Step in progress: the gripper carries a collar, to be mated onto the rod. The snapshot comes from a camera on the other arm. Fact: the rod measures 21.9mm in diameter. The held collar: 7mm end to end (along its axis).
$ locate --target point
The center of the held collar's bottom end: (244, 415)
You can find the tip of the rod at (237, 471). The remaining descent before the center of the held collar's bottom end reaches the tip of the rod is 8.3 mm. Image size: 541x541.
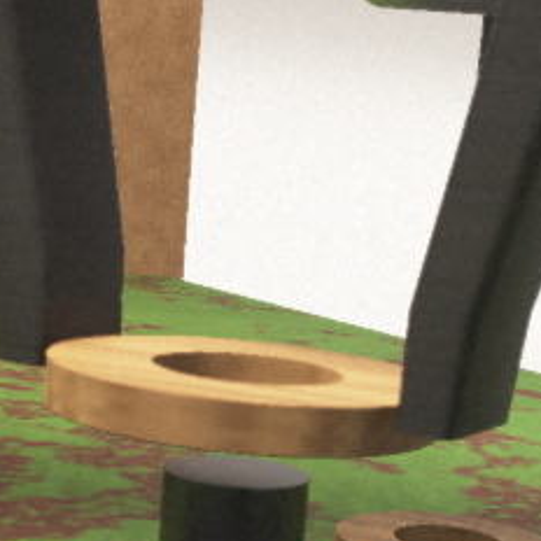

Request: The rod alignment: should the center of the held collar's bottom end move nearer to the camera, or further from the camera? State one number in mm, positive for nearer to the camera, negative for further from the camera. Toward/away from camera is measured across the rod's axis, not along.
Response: 1
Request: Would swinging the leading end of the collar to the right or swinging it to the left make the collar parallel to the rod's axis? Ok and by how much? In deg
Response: 0 degrees
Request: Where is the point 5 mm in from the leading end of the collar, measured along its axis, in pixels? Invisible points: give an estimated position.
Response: (247, 382)
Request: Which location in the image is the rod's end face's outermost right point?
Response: (310, 477)
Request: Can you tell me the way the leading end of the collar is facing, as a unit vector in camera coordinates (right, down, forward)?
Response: [-0.11, 0.96, 0.24]
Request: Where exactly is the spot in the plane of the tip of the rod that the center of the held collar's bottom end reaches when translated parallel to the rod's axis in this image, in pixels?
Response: (240, 469)
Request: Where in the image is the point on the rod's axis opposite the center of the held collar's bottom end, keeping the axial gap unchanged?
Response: (241, 416)
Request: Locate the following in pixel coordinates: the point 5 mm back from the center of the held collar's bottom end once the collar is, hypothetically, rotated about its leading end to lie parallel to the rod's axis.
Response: (247, 382)
